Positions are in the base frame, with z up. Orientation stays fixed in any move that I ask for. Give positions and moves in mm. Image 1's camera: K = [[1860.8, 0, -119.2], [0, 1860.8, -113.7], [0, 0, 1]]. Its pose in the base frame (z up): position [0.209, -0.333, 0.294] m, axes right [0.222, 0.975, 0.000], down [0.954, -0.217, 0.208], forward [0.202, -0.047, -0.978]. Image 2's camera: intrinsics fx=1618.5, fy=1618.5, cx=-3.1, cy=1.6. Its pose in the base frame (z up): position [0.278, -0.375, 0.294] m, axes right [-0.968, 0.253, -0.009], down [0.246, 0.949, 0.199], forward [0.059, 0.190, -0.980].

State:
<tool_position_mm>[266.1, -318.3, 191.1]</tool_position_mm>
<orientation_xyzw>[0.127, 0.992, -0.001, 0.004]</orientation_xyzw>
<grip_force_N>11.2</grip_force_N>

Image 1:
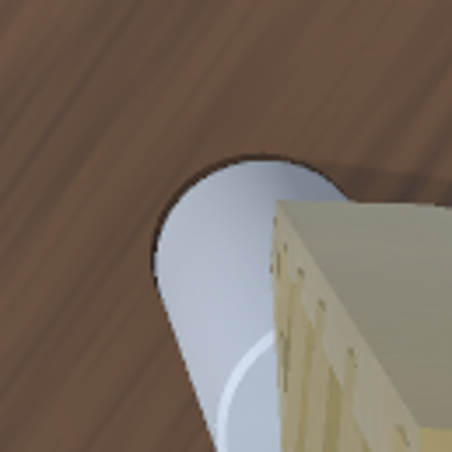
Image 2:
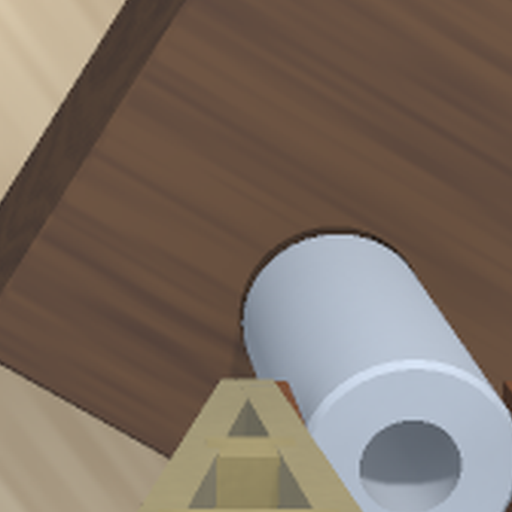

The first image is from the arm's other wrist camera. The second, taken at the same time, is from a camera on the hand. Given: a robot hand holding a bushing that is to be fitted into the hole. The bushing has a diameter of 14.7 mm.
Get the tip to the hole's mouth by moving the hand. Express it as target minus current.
[0.0, -0.1, -1.3]
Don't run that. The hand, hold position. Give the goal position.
[266.1, -318.3, 191.1]
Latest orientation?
[0.127, 0.992, -0.001, 0.004]
